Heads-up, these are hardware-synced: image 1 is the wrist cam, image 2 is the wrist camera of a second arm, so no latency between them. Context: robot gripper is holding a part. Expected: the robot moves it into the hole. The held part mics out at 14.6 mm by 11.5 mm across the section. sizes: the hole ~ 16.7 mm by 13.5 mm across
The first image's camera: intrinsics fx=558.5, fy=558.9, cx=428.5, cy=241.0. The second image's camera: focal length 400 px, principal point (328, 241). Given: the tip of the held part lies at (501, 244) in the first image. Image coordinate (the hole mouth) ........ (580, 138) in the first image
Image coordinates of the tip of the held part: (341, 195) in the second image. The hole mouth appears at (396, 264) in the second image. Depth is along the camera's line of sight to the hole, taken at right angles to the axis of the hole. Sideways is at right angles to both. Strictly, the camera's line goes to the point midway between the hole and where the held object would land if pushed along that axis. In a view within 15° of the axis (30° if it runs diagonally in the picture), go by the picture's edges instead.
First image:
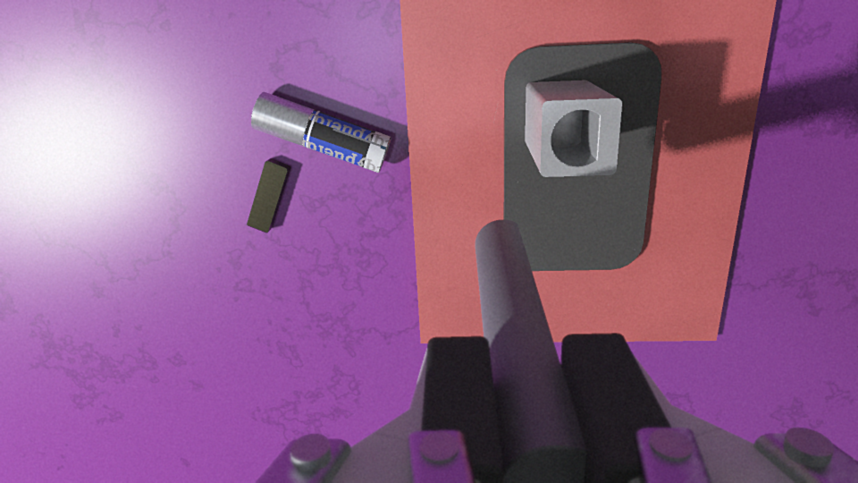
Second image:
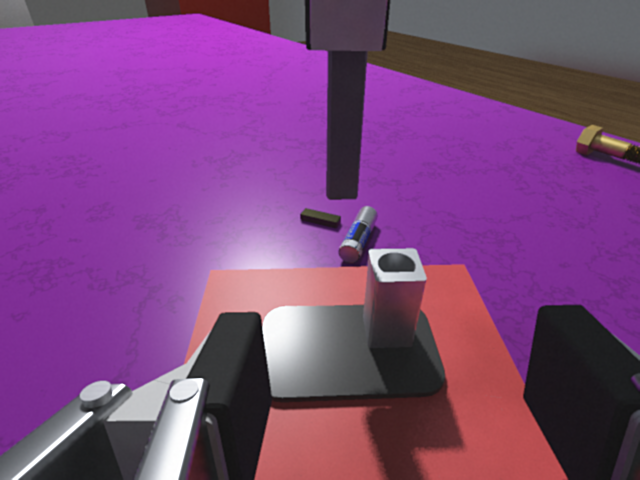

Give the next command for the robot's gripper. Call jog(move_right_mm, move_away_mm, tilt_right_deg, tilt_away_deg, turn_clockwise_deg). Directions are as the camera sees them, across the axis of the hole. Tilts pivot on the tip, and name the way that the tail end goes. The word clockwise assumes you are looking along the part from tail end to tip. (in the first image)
jog(31.3, -11.6, -1, 0, 0)
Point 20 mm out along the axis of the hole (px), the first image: (595, 155)
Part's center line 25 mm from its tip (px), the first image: (510, 286)
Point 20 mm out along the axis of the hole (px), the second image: (402, 227)
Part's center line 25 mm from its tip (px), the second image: (343, 143)
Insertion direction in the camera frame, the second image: [-0.01, 0.80, 0.59]
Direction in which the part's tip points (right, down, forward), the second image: [-0.01, 0.79, 0.61]
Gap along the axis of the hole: 21.8 mm
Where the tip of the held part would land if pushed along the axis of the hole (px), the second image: (340, 234)
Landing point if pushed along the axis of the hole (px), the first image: (497, 216)
